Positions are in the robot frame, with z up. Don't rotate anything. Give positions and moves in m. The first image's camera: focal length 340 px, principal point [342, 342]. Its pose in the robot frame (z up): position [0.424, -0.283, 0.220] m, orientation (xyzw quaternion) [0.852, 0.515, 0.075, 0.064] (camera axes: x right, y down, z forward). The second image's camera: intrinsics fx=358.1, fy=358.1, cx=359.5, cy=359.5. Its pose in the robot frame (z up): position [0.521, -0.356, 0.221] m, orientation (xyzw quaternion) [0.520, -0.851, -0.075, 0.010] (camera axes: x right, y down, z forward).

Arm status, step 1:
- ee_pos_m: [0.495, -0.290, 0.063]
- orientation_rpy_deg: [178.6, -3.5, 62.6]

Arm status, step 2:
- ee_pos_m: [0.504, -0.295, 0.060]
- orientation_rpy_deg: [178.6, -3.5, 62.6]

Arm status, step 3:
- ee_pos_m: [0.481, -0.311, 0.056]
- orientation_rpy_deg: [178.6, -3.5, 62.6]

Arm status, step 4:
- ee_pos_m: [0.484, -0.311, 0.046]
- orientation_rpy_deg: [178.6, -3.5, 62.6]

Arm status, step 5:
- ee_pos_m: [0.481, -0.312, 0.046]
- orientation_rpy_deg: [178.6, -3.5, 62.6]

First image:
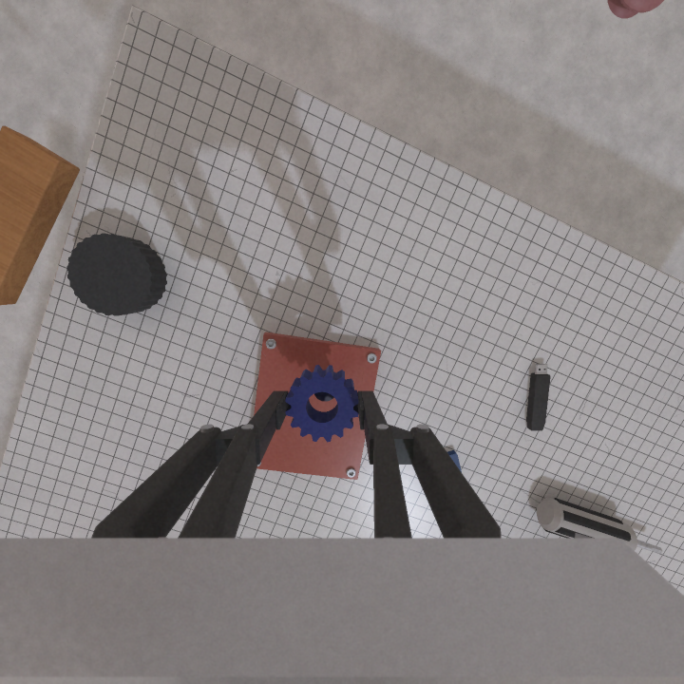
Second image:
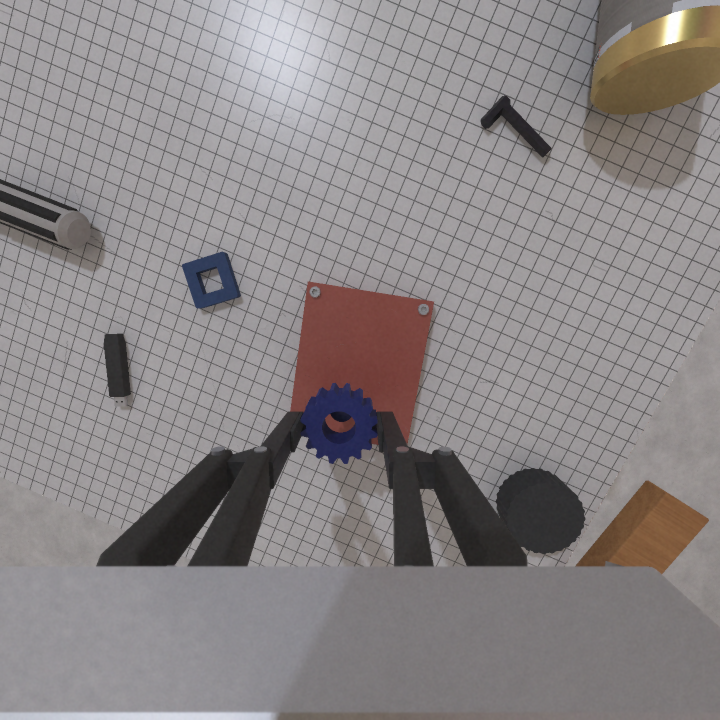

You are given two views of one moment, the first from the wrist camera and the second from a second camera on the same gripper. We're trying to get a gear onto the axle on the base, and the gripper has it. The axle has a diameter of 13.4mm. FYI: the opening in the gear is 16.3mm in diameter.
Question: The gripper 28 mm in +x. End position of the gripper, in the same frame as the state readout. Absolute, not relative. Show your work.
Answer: Now at [0.481, -0.312, 0.046]
Move by [0.028, 0.000, 0.000]
x: 0.481 + 0.028 = 0.509
y: -0.312 + 0.000 = -0.312
z: 0.046 + 0.000 = 0.046
Answer: [0.509, -0.312, 0.046]

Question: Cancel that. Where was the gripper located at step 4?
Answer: [0.484, -0.311, 0.046]

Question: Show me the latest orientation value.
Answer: [178.6, -3.5, 62.6]

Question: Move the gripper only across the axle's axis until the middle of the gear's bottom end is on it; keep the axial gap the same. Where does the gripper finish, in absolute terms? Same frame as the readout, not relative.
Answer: [0.482, -0.311, 0.046]
